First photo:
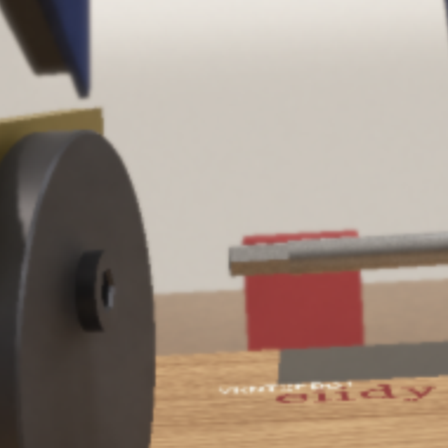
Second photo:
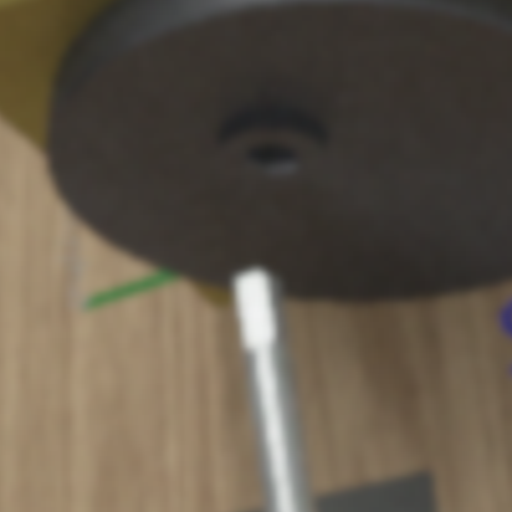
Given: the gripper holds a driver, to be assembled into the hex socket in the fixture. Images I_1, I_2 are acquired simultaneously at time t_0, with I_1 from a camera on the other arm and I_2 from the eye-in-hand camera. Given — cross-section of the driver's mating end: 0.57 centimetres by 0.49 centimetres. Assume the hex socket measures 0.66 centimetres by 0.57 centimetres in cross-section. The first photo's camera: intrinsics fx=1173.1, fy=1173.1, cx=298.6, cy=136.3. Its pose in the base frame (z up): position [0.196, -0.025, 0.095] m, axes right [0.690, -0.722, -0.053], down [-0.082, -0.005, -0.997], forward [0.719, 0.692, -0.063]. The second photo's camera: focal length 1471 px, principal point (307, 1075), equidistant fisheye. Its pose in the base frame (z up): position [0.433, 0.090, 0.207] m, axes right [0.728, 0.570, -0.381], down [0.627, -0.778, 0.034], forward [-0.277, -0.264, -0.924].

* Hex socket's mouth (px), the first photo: (107, 290)
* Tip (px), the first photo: (229, 261)
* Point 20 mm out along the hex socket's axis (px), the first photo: (224, 287)
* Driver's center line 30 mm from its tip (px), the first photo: (407, 250)
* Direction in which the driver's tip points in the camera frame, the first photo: [-1.00, 0.06, -0.04]
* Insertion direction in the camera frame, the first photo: [-0.99, 0.04, 0.12]
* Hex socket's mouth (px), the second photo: (273, 158)
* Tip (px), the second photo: (256, 283)
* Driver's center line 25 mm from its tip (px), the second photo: (284, 466)
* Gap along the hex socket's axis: 20.9 mm
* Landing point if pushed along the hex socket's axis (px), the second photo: (261, 141)
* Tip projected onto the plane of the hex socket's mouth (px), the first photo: (106, 265)
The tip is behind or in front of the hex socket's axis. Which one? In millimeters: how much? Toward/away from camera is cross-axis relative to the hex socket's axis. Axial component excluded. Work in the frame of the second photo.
In front, 4.0 mm
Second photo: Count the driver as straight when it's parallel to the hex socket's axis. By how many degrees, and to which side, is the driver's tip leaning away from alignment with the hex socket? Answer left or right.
9 degrees, left
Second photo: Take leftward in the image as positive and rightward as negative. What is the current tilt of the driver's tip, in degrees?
9°
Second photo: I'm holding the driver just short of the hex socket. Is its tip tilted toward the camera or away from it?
Away from the camera.
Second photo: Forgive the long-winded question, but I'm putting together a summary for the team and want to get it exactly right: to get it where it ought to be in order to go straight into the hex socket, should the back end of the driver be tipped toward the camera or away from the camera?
Away
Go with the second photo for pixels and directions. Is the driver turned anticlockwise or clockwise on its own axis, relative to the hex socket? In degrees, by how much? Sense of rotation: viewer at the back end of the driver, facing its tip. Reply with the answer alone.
Clockwise, 6°
